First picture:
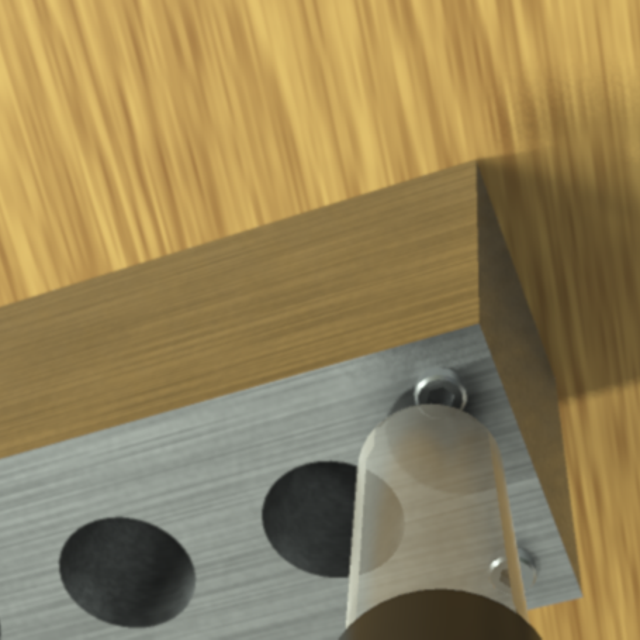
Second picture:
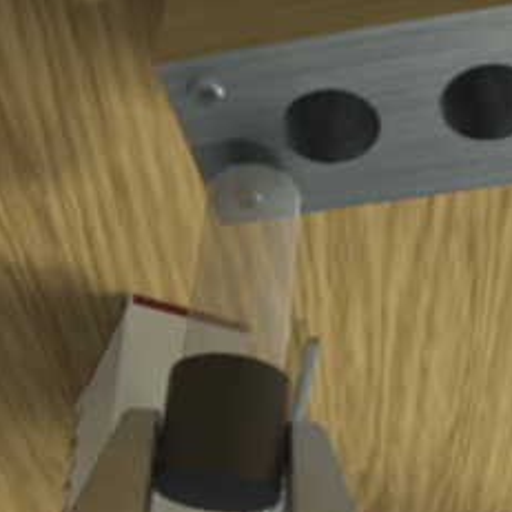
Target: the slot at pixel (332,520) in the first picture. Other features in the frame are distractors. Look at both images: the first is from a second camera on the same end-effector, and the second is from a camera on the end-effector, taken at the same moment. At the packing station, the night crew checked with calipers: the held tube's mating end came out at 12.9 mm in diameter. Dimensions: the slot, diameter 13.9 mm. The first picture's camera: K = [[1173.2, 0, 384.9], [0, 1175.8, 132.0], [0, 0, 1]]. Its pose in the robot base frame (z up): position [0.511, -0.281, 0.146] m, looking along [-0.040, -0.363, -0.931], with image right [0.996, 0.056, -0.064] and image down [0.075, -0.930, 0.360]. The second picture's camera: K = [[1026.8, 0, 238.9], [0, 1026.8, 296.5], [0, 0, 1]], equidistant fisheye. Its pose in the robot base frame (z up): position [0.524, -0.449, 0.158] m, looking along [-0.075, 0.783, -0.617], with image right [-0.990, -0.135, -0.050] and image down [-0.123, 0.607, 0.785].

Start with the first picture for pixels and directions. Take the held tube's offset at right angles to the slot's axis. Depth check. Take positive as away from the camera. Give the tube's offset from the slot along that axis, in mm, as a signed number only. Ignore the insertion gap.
-10.4

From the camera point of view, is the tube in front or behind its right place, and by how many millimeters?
In front, 10.4 mm

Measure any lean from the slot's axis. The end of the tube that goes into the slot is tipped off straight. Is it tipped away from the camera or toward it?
away

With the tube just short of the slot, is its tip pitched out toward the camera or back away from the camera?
Back away from the camera

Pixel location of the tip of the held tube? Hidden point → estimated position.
(430, 465)

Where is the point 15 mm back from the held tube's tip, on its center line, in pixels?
(434, 562)

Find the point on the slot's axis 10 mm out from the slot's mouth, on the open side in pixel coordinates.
(320, 596)

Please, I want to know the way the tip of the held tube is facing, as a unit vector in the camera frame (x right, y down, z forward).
[0.02, -0.22, 0.97]

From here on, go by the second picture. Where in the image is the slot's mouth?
(330, 127)

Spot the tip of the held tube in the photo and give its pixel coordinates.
(254, 189)

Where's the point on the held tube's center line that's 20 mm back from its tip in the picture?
(239, 313)

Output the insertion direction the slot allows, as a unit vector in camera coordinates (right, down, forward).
[0.05, -0.78, 0.62]

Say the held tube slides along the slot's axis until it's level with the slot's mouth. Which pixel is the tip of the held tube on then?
(255, 170)

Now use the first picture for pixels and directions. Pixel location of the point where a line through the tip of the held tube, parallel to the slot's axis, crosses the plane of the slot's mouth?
(431, 440)

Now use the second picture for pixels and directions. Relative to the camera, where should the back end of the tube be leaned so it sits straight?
Toward the camera
